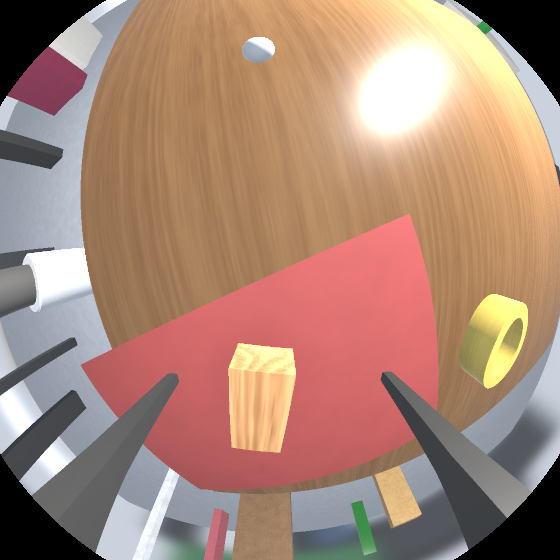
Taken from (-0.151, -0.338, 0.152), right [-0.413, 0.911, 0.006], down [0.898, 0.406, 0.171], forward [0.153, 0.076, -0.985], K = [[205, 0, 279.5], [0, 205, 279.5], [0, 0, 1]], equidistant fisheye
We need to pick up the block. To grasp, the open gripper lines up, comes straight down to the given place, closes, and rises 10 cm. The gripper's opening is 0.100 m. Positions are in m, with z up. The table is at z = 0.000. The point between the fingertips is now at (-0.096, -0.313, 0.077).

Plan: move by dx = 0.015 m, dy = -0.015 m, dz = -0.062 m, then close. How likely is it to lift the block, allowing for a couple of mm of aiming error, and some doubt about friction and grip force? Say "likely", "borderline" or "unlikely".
unlikely
